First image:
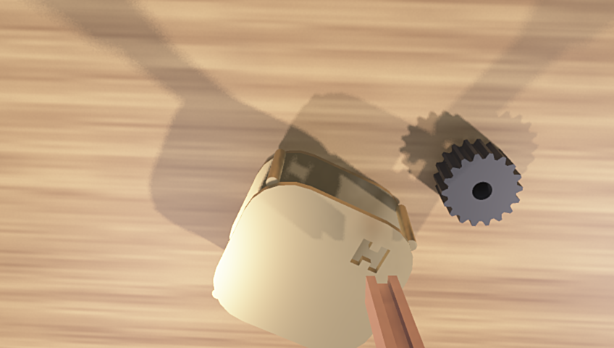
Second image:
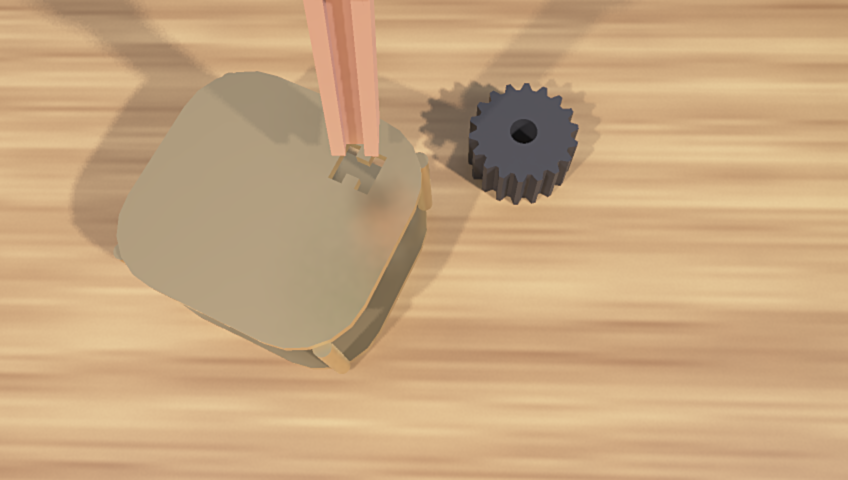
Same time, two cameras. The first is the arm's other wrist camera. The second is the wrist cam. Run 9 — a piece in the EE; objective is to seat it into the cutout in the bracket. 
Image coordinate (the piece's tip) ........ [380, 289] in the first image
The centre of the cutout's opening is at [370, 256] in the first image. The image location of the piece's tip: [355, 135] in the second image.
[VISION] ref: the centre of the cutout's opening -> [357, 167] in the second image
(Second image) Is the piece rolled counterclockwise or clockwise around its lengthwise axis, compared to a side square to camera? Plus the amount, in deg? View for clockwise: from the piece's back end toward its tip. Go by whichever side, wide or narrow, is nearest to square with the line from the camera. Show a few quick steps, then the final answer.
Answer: Across its tip, its midline runs from [332, 135] to [378, 135]
Square to the camera, that would run from [332, 137] to [378, 133]
So it's rolled about 8° clockwise
So: 8° clockwise
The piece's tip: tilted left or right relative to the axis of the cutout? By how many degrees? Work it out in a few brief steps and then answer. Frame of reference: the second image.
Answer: Tip at [355, 135]
30 mm back along its center line: [347, 62]
If it were straight, that would be at [335, 69]
The difference has a component of 13.6 px right
At about 4.95 px/mm, that's 13.6 / 4.95 = 2.7 mm
Its back end leans asin(2.7 / 30) = 5° that way, so its tip points left
So: 5° left
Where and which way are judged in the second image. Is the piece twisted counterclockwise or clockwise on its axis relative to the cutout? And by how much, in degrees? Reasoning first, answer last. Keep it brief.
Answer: Across its tip, its midline runs from [332, 135] to [378, 135]
Matched to the cutout, that would run from [335, 126] to [376, 144]
So it's rolled about 26° counterclockwise
So: 26° counterclockwise
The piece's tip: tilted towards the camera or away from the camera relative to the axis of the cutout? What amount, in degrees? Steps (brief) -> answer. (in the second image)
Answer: If it were straight, the piece would be seen about 27° from end-on
It's seen about 29° from end-on
Its back end leans 29 - 27 = 2° away from the camera, so its tip points towards the camera
So: 2° towards
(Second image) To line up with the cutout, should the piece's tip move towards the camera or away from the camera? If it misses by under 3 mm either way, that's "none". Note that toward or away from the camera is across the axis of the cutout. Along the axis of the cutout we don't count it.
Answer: none
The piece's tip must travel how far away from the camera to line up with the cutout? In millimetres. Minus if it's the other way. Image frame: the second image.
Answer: 1.6
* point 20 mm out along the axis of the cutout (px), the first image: [373, 284]
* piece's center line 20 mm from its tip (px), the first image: [391, 321]
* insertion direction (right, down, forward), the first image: [0.04, -0.37, 0.93]
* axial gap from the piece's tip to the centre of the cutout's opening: 21.2 mm
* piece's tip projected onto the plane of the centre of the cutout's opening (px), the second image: [366, 170]
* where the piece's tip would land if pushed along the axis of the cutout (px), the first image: [376, 258]
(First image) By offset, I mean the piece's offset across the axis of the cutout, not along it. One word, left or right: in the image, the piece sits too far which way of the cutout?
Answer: right
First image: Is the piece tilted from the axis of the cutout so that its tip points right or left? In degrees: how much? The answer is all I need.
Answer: 5° left
